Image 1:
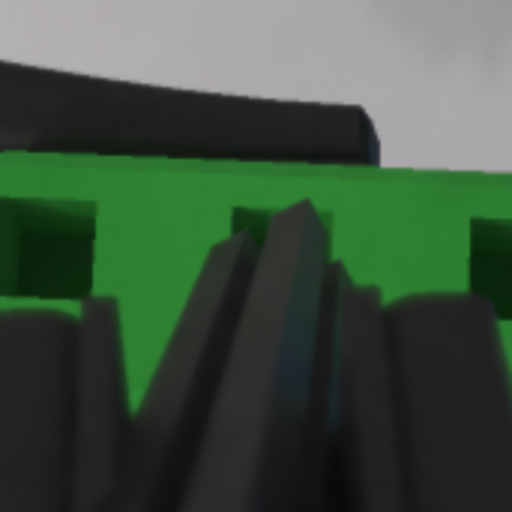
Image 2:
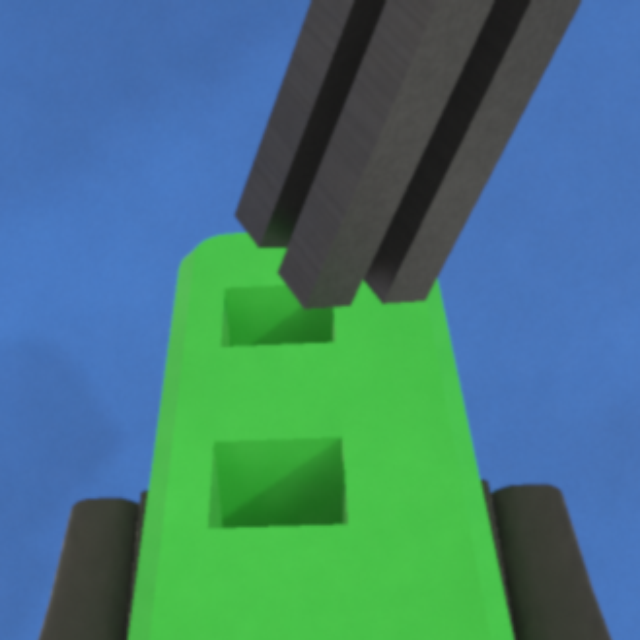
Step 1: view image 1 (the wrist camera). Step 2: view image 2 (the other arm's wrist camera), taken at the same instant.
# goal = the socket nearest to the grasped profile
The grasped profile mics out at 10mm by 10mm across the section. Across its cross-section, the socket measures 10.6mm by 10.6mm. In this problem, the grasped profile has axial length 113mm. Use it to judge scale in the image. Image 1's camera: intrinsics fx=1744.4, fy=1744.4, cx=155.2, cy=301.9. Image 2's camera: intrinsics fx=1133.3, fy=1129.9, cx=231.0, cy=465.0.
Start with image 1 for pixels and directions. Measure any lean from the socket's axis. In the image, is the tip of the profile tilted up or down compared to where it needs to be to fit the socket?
up
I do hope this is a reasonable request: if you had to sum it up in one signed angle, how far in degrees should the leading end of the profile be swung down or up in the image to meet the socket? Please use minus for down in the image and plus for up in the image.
-21°
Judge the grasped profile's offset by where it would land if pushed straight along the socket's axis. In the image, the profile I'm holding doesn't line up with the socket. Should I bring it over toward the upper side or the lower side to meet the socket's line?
upper
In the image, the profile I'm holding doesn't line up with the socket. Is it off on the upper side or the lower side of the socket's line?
lower
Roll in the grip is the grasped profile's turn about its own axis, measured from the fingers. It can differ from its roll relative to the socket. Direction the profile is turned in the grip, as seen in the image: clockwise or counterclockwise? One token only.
counterclockwise
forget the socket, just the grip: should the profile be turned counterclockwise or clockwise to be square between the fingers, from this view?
clockwise
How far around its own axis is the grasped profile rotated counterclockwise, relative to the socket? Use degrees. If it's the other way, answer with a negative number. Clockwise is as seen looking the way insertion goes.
30
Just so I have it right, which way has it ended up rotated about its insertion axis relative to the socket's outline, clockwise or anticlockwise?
Anticlockwise
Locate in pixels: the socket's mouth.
(280, 259)
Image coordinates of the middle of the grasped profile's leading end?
(285, 269)
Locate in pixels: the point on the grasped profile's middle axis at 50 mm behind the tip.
(249, 430)
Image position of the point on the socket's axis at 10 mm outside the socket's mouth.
(282, 241)
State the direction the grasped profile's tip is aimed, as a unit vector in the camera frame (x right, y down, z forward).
[0.12, -0.22, 0.97]
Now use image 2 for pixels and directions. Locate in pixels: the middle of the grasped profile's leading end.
(329, 258)
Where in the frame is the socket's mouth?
(277, 481)
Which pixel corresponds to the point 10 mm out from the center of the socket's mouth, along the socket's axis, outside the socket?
(271, 377)
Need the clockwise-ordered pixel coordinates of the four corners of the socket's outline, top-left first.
(213, 441), (342, 437), (348, 524), (207, 528)
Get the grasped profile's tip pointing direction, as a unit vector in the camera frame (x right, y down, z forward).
[-0.30, 0.69, 0.66]
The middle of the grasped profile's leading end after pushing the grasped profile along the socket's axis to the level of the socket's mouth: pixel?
(333, 477)
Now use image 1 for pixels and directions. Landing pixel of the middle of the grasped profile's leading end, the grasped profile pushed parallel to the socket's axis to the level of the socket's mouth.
(280, 301)
